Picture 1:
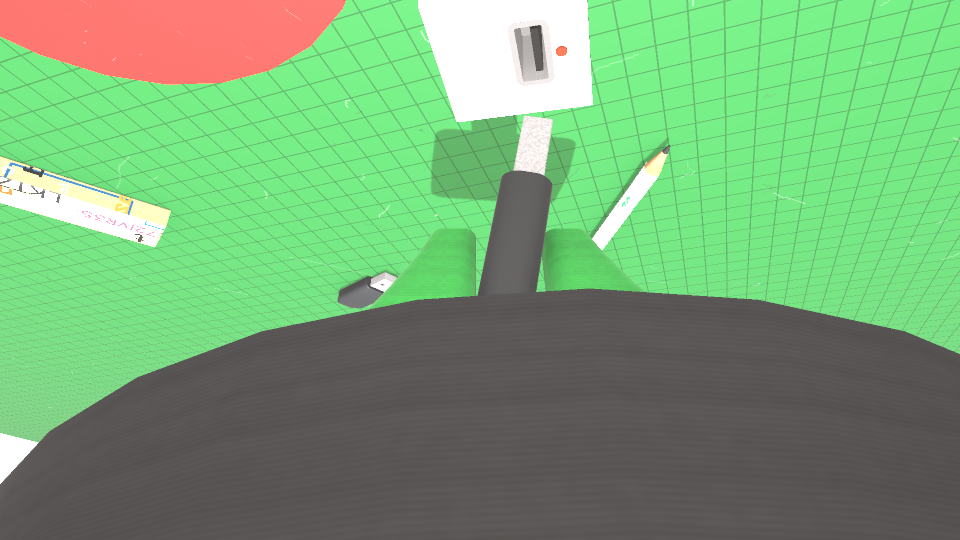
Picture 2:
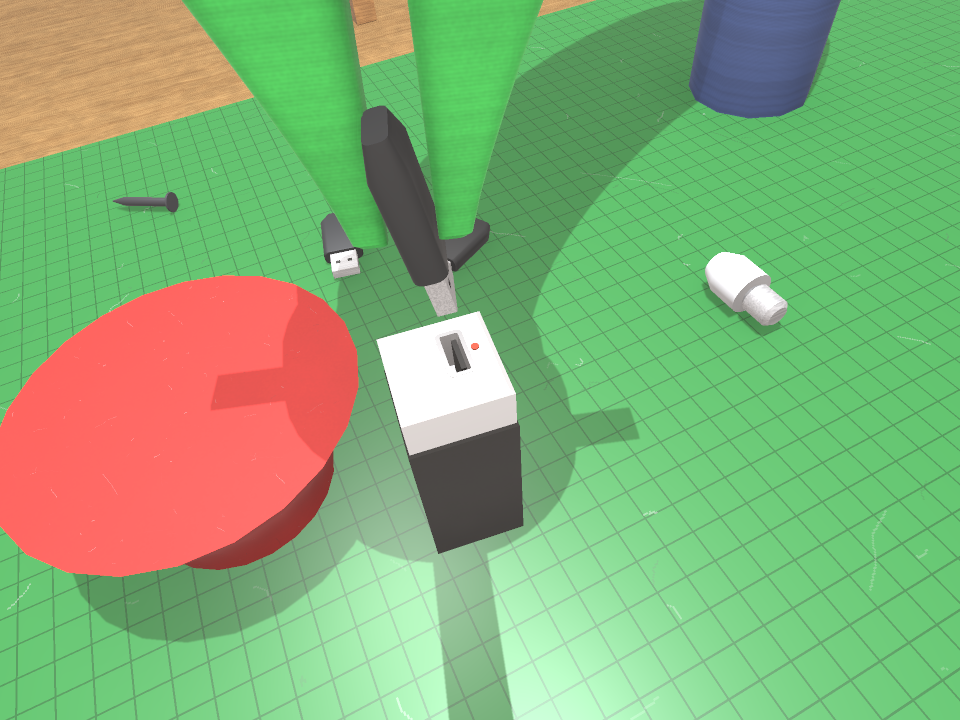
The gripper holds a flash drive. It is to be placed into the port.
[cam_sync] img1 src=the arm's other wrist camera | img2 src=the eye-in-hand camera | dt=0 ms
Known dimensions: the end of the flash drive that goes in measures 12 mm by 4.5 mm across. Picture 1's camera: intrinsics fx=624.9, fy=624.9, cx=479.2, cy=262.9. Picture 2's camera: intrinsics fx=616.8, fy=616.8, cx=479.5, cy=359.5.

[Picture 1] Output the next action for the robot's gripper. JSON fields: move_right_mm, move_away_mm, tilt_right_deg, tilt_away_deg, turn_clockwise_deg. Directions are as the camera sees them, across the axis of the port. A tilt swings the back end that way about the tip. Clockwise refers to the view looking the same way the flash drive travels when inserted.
{"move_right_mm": 0.0, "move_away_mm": 0.1, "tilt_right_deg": 10, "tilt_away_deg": -1, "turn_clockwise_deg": -11}
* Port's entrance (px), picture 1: (532,54)
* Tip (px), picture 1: (535,141)
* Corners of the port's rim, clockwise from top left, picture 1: (513,28), (541,24), (548,78), (523,81)
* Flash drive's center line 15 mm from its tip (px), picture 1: (521,219)
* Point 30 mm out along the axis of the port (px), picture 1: (537,194)
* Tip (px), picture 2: (445,294)
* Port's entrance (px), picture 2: (454,352)
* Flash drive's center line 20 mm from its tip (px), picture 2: (417,226)
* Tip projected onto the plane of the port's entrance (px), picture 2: (454,352)
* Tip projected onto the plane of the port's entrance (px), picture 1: (532,54)
